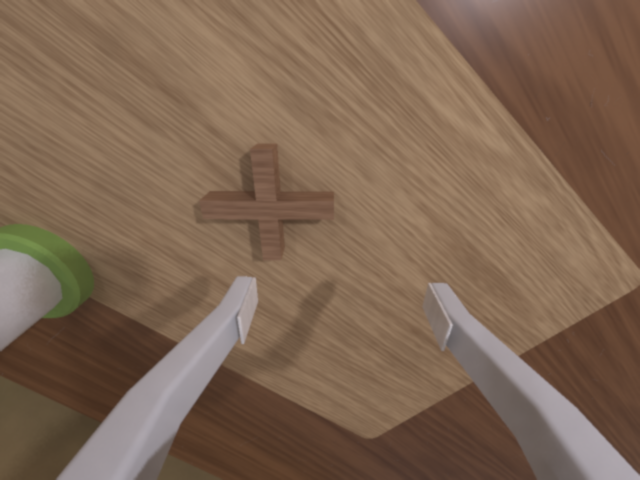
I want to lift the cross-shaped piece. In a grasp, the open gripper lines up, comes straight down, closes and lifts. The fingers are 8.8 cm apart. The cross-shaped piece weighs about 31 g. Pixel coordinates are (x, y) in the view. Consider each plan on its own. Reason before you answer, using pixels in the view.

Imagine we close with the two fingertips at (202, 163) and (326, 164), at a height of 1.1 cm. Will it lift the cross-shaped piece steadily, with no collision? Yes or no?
Way in: clear.
The fingers overlap it by 1.0 cm from their tips.
Width at the pads: 1.4 cm
Once gripped, the pads press on it head-on.
Weight: about 31 g
Center of mass: (269, 204), 3.1 cm horizontally from the middle of where it's gripped
The pads can hold that.
Answer: Yes

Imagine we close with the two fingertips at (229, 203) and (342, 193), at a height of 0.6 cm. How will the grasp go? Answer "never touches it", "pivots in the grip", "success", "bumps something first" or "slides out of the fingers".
Way in: a finger hits the cross-shaped piece at (223, 219).
Answer: bumps something first
